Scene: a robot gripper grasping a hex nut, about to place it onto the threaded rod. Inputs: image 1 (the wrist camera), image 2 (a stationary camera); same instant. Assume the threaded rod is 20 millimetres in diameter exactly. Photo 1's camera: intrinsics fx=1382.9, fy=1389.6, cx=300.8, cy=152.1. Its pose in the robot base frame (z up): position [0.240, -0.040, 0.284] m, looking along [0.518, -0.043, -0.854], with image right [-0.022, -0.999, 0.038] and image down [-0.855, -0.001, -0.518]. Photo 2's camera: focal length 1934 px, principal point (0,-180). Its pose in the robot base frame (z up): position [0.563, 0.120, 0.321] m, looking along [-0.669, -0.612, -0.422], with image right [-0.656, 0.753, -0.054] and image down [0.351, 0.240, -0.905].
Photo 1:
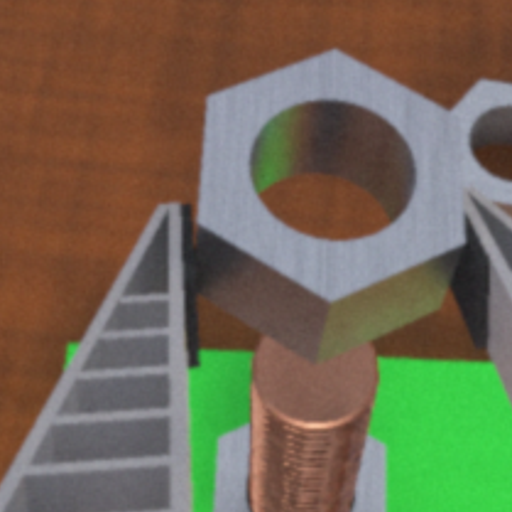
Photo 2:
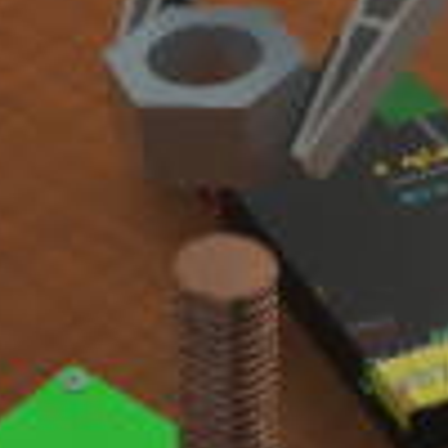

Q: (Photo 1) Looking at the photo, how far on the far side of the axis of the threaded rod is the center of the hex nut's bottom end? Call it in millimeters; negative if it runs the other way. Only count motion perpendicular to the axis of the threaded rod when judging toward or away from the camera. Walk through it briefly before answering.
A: Photo 1: bottom at (318,238), threaded rod at (315,366)
Photo 2: bottom at (213,135), threaded rod at (224,264)
Let g be the gap along the axis, d the offset away from photo 1's camera, and s the offset to the right in photo 1
s ≈ -1.6 mm
In photo 1 it looks 16.5 mm out along the axis: 0.39 g + 0.92 d + 0.01 s = 16.5
In photo 2 it looks 22.6 mm out along the axis: 0.79 g - 0.45 d + 0.42 s = 22.6
Solving: g = 32.0 mm, d = 4.4 mm
Answer: 4.4

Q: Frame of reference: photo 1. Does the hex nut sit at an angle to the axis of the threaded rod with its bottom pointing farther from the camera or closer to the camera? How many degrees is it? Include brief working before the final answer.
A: If it were straight, the hex nut would be seen about 28° from end-on
It's seen about 31° from end-on
Its rear end leans 31 - 28 = 3° farther from the camera, so its bottom points closer to the camera
Answer: Closer, 3°

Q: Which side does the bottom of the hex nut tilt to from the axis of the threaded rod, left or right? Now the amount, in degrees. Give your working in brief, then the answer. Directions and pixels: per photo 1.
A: Bottom at (318,238)
10 mm back along its center line: (326,198)
If it were straight, that would be at (321,201)
The difference has a component of 4.4 px right
At about 7.9 px/mm, that's 4.4 / 7.9 = 0.6 mm
Its rear end leans asin(0.6 / 10) = 3° that way, so its bottom points left
Answer: Left, 3°
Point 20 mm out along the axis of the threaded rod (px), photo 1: (322,310)
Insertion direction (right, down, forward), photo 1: [-0.04, 0.52, 0.85]
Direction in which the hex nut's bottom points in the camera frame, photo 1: [-0.10, 0.56, 0.82]
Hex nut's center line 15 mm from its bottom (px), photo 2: (205,64)
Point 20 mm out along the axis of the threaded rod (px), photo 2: (224,176)
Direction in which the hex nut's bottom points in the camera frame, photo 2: [0.13, 0.90, 0.42]
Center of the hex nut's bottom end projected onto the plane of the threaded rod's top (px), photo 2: (214,279)
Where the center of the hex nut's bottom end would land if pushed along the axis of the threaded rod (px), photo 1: (308,337)
